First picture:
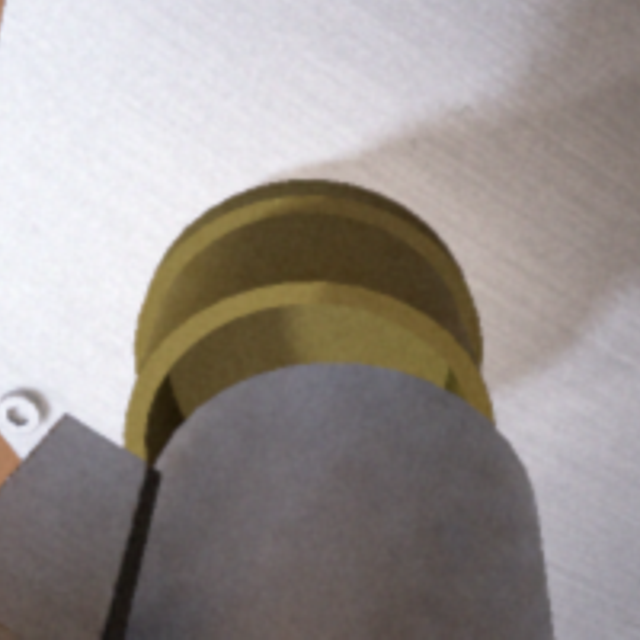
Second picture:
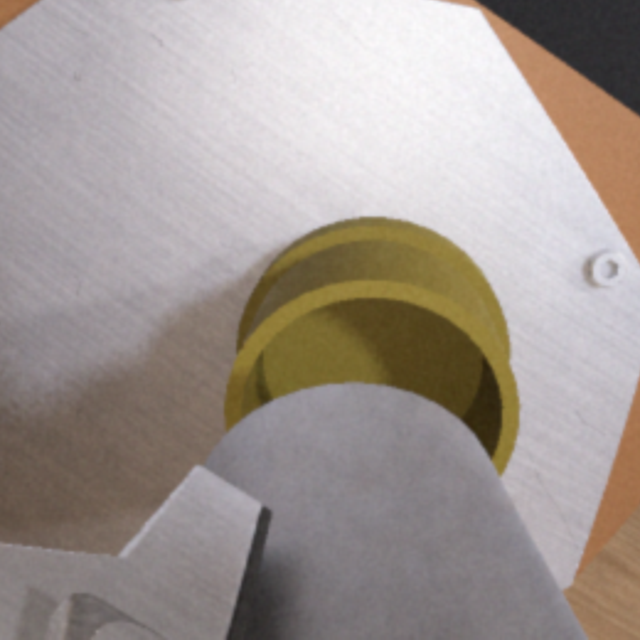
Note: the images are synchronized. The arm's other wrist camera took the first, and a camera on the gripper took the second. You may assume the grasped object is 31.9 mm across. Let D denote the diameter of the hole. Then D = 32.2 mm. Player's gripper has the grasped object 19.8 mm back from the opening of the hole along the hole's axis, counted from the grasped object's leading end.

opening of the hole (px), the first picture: [309, 451]
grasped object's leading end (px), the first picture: [340, 535]
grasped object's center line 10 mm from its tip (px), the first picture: [328, 603]
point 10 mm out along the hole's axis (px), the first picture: [310, 503]
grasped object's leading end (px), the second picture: [347, 520]
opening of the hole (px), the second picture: [371, 420]
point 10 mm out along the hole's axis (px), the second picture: [371, 455]
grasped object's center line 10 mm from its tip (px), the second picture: [357, 573]
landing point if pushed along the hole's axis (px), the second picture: [353, 441]
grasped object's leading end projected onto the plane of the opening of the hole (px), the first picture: [334, 426]

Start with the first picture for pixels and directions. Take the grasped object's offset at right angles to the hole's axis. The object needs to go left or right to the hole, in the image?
Left

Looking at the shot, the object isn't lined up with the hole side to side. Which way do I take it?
Left

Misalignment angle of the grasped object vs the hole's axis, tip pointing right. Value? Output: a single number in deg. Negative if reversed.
+7

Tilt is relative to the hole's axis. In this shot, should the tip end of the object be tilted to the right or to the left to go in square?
It should be tilted to the left.

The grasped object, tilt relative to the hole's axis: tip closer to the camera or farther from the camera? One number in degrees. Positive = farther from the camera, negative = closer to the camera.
+1

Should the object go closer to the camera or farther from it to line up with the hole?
Farther

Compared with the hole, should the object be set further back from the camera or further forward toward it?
Further back

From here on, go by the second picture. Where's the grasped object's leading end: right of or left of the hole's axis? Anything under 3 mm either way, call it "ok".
ok
